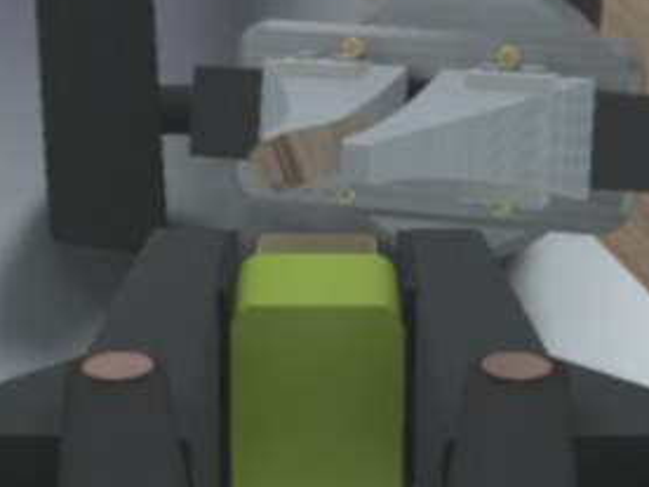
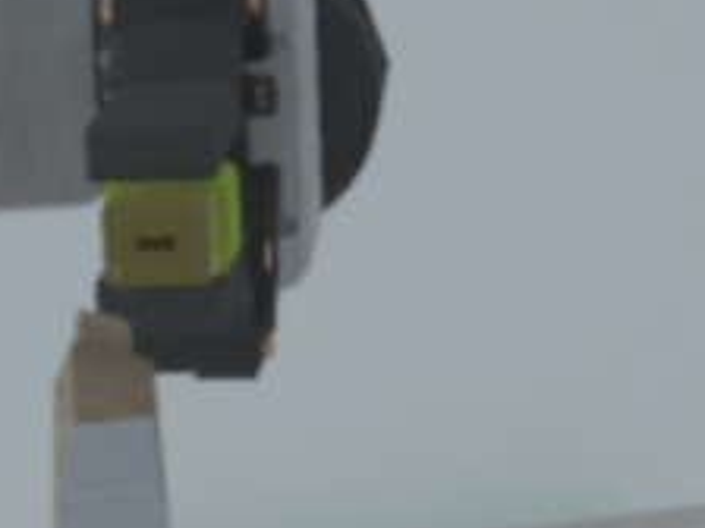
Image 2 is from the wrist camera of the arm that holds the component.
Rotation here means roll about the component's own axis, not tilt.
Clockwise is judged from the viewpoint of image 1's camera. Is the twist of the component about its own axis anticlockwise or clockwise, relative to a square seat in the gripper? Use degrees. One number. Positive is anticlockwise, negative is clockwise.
26

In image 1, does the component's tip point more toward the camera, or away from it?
toward

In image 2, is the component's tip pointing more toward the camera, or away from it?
away
